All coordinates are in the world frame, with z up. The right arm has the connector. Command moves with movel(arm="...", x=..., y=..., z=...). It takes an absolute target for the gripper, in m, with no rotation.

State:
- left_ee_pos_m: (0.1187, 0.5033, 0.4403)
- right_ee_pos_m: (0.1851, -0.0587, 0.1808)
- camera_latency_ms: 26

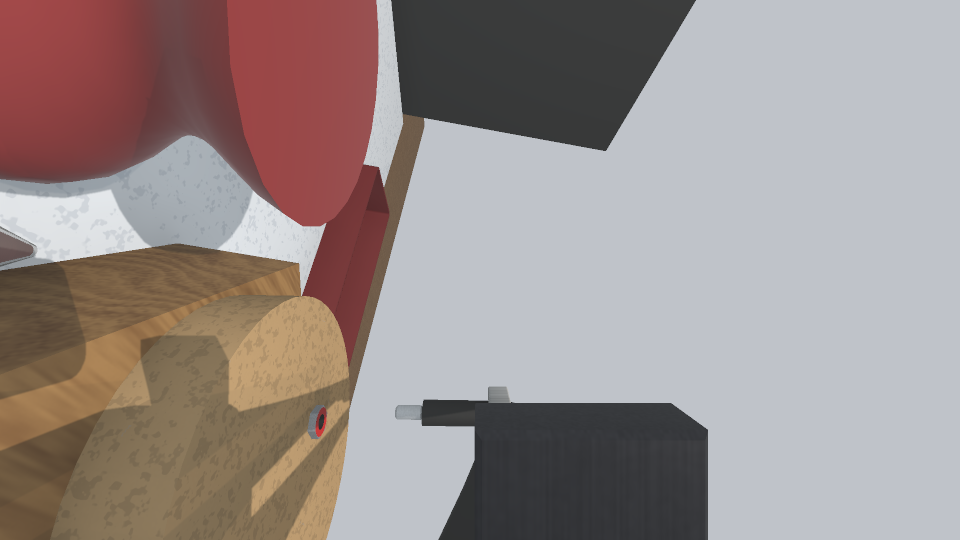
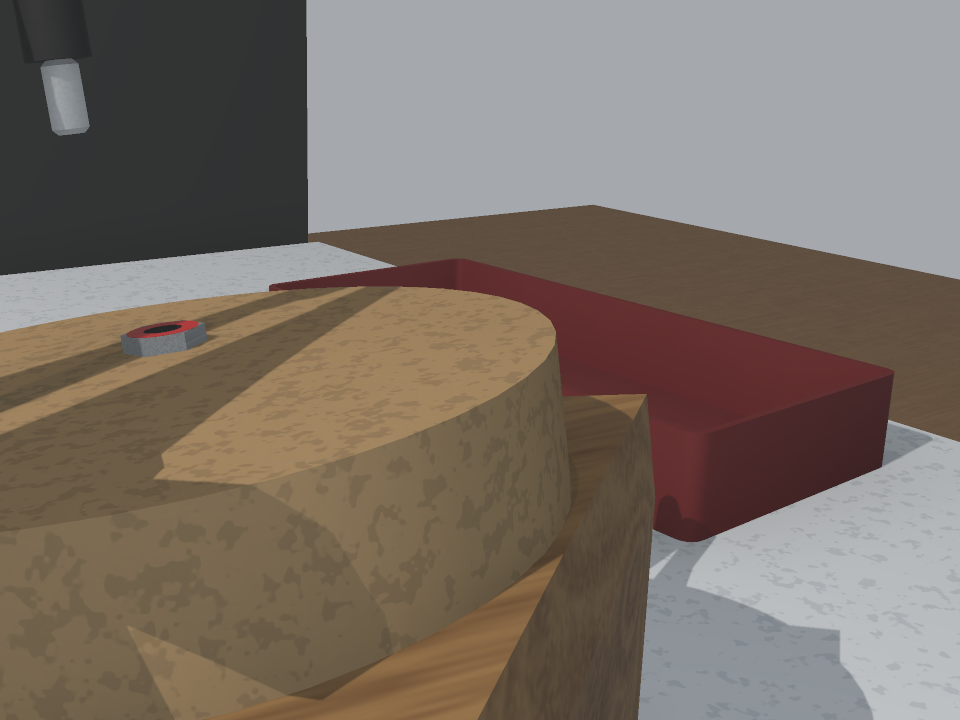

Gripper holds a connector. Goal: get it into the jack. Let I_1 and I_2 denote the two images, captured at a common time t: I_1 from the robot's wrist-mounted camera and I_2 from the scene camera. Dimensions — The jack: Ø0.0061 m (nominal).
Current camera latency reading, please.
26 ms
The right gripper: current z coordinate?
0.1808 m
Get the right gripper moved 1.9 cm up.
movel(arm="right", x=0.1851, y=-0.0587, z=0.1998)
